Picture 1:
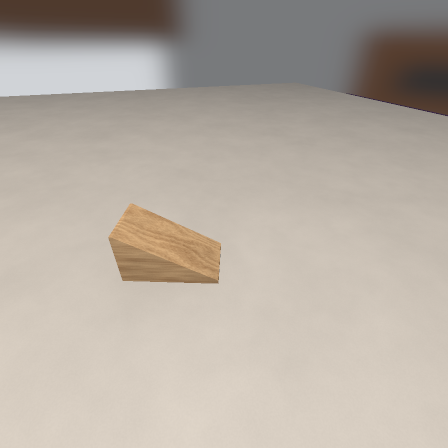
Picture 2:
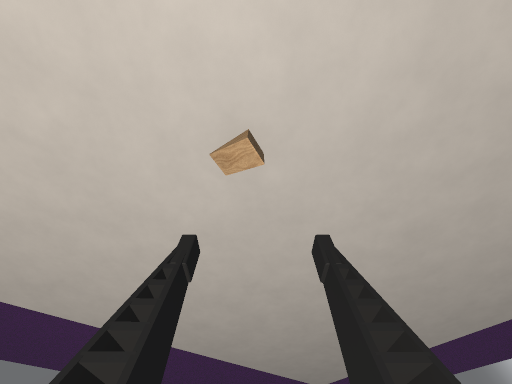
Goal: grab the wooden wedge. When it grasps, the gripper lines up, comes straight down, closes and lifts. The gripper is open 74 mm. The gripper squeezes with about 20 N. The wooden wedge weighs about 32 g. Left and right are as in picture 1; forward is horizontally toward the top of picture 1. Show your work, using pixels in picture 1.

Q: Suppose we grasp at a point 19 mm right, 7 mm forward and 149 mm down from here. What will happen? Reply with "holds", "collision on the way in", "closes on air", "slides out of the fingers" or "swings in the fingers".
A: Open fingertips: (134, 206) and (207, 239)
Their height above the table: 24 mm
Way in: clear.
The fingers overlap it by 9 mm from their tips.
They meet a corner or a slope.
That's too steep for friction to hold.
Answer: slides out of the fingers
